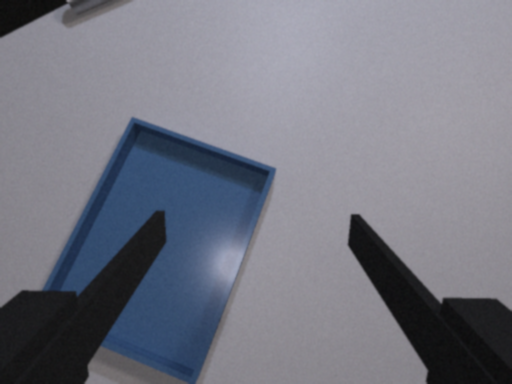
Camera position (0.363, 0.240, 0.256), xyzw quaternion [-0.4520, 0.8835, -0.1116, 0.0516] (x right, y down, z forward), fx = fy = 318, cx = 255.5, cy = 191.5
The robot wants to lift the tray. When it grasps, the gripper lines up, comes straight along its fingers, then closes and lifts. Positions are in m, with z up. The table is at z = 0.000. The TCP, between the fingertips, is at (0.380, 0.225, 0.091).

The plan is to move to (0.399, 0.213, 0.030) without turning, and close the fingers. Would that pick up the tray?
No.
